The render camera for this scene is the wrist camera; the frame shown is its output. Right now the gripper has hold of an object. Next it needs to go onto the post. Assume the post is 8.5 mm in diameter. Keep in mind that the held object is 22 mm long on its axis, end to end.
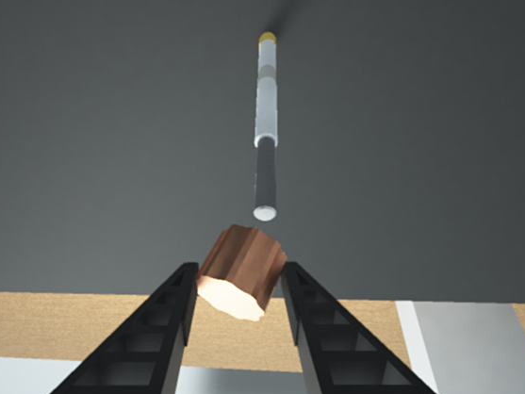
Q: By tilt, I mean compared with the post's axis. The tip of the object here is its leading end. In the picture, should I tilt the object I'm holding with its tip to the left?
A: Yes

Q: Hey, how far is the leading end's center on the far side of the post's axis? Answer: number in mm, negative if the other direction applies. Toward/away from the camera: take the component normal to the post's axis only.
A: 0.8

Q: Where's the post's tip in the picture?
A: [265, 214]

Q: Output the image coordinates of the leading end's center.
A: [253, 247]

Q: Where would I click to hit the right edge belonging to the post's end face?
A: [274, 215]

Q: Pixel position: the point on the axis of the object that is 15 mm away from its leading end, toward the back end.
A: [235, 282]

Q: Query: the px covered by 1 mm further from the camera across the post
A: 1.7

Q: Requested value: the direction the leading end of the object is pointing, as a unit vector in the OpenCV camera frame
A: [0.42, -0.73, 0.54]

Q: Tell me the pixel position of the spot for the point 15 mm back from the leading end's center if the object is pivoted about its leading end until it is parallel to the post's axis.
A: [252, 286]

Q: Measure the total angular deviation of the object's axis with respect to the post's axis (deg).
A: 21.0
